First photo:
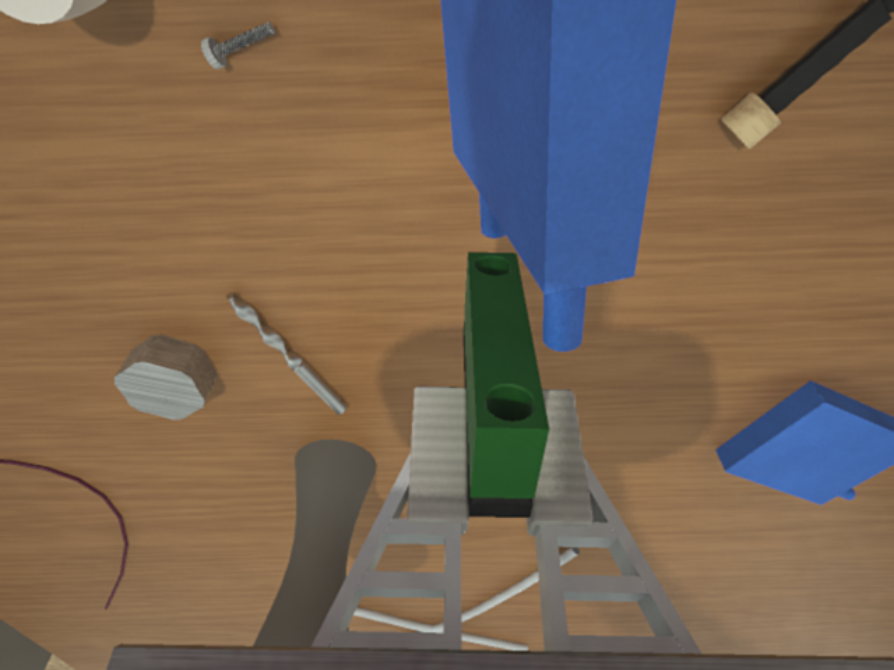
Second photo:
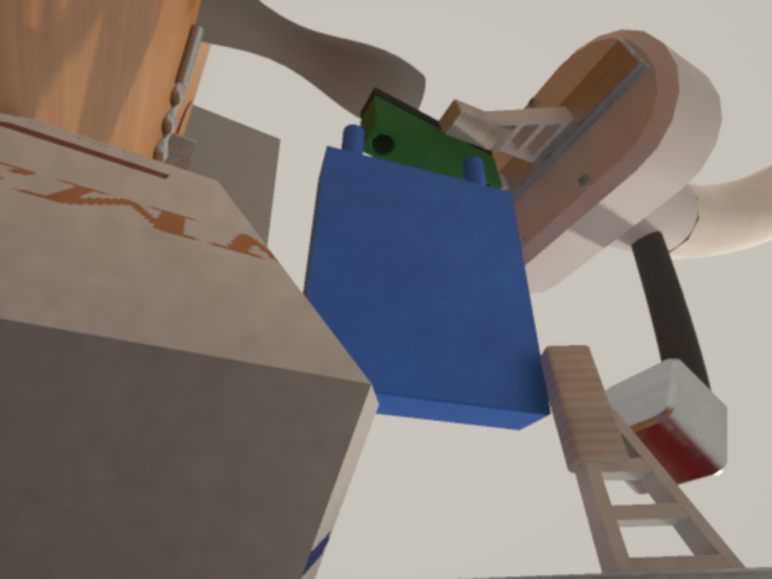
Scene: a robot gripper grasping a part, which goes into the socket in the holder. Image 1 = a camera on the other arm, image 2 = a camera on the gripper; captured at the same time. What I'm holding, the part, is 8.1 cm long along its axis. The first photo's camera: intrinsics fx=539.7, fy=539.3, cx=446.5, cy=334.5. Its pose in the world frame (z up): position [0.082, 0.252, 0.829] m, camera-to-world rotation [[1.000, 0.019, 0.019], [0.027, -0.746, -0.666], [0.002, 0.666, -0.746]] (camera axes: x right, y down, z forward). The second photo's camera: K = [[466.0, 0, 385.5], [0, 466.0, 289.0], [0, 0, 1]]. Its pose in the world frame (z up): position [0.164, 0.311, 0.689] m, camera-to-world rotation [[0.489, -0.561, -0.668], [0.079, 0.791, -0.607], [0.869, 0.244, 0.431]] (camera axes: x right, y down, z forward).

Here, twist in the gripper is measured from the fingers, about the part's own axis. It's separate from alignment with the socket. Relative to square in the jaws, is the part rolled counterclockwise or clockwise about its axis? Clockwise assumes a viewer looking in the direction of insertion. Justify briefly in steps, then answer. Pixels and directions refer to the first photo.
Across its tip, its midline runs from (508, 282) to (539, 276)
Square in the fingers, that would run from (510, 284) to (537, 274)
So it's rolled about 16° clockwise
Answer: clockwise

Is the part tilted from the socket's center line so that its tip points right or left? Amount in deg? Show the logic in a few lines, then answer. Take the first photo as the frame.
Tip at (524, 279)
30 mm back along its center line: (523, 115)
If it were straight, that would be at (546, 114)
The difference has a component of 22.6 px left
At about 6.57 px/mm, that's 22.6 / 6.57 = 3.4 mm
Its tail end leans asin(3.4 / 30) = 7° that way, so its tip points right
Answer: 7 degrees right

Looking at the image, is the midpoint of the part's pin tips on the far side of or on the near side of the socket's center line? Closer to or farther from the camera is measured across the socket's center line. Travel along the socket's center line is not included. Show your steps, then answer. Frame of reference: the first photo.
The first photo: tip at (524, 279), socket at (500, 322)
The second photo: tip at (415, 147), socket at (434, 169)
Let g be the gap along the axis, d the offset away from the first photo's camera, and s the offset to the right in the first photo
s ≈ 3.2 mm
In the first photo it looks 8.6 mm out along the axis: 0.8 g + 0.6 d - 0.01 s = 8.6
In the second photo it looks -7.4 mm out along the axis: 0.61 g - 0.62 d - 0.5 s = -7.4
Solving: g = 2.2 mm, d = 11.5 mm
Answer: far side

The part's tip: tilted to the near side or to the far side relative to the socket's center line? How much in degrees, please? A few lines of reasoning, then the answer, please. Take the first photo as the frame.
Tip at (524, 279)
30 mm back along its center line: (523, 115)
If it were straight, that would be at (546, 114)
The difference has a component of 1.6 px to the near side
At about 1.97 px/mm, that's 1.6 / 1.97 = 0.8 mm
Its tail end leans asin(0.8 / 30) = 2° that way, so its tip points to the far side
Answer: 2 degrees to the far side

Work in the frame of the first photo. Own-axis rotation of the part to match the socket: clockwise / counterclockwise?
clockwise

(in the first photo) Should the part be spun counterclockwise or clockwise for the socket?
Clockwise

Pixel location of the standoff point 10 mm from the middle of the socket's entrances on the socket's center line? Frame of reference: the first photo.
(506, 274)

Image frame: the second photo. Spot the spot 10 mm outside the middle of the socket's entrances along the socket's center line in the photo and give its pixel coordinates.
(437, 189)

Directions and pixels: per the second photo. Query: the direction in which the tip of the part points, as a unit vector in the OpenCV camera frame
[0.02, -0.84, 0.54]

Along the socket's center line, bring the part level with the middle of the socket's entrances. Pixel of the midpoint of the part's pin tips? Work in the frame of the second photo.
(414, 143)

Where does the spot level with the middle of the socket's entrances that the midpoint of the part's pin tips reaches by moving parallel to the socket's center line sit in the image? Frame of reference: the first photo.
(522, 288)

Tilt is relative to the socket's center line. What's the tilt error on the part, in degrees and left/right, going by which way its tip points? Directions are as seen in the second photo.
4° right

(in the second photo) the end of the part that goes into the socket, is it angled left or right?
right
